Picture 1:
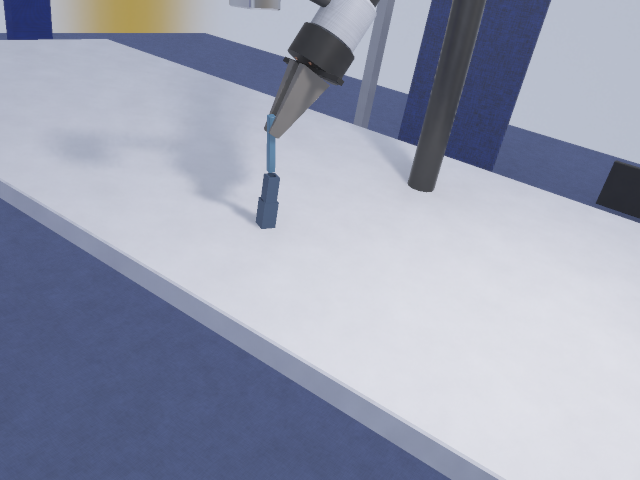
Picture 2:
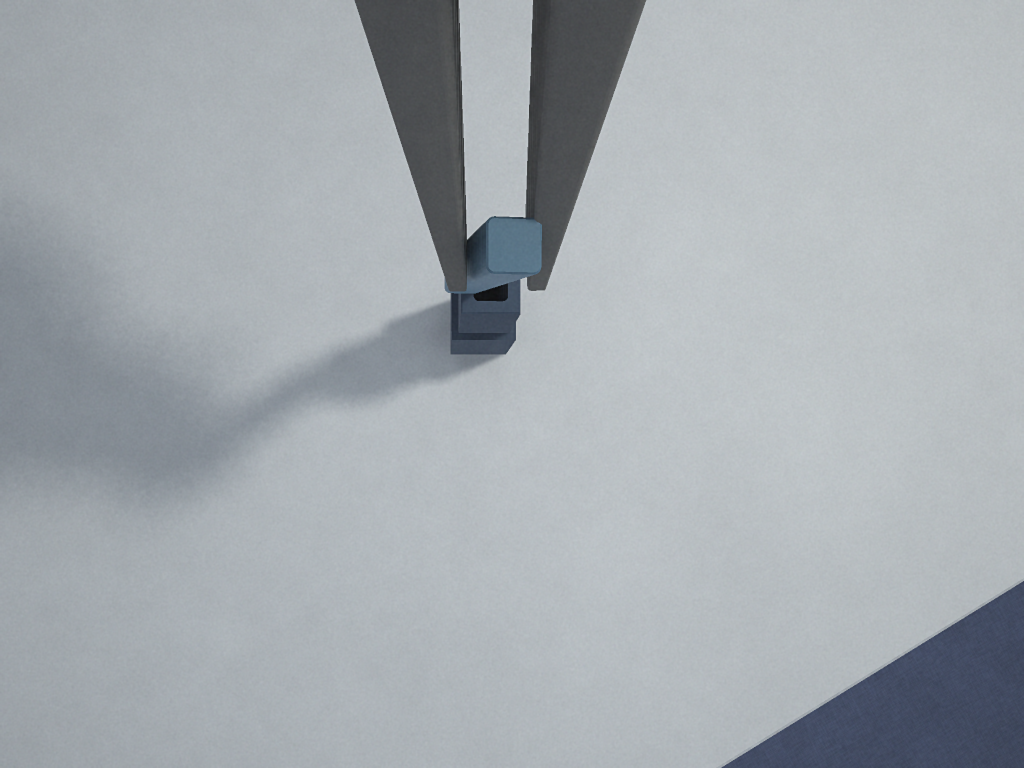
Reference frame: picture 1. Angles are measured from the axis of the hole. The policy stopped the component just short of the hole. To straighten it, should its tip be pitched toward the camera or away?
Its tip should be pitched toward the camera.
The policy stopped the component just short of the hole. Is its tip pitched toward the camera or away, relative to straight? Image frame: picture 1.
Its tip is pitched away from the camera.
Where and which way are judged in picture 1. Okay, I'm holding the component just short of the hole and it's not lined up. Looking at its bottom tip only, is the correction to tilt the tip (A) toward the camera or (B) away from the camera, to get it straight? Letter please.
A
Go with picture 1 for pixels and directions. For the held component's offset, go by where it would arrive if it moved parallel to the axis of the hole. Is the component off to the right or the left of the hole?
It's off to the left.
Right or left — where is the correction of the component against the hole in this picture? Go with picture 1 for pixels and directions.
Right
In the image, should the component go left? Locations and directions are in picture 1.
No
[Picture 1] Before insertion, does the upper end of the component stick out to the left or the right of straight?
left
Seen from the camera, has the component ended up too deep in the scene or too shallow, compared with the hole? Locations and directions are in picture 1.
Too deep
